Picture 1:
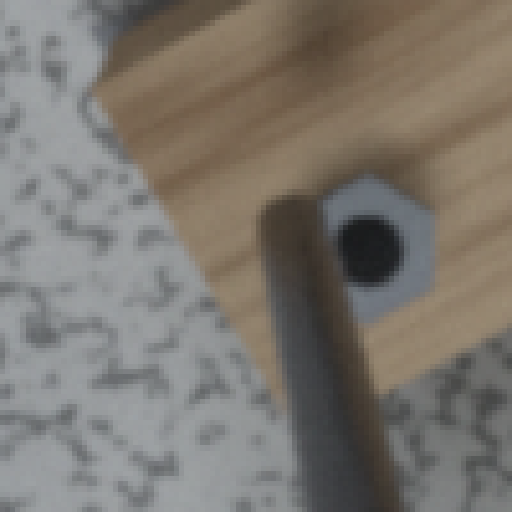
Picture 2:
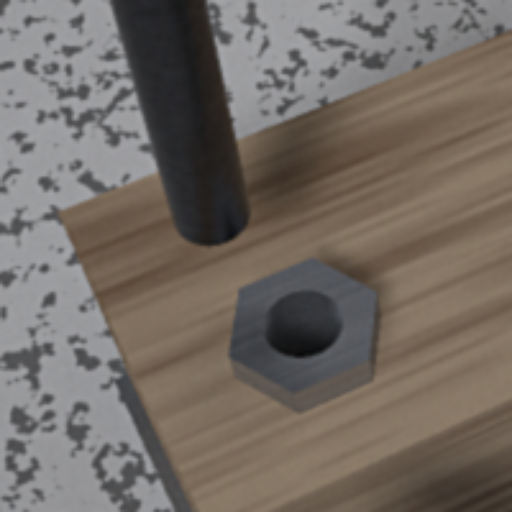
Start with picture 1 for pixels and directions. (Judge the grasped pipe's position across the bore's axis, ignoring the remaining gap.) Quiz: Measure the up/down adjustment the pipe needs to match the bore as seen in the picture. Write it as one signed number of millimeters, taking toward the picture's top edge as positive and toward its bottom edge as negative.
-5.1 mm

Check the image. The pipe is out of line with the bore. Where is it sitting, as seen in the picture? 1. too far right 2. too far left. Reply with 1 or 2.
2

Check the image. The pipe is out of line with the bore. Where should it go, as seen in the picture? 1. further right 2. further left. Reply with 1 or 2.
1

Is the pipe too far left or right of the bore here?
left

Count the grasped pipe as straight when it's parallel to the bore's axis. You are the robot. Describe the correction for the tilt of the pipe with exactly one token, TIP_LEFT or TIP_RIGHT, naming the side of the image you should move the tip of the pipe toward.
TIP_RIGHT

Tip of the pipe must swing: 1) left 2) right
2

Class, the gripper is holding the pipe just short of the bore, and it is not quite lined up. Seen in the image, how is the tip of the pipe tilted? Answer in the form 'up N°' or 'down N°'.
up 4°
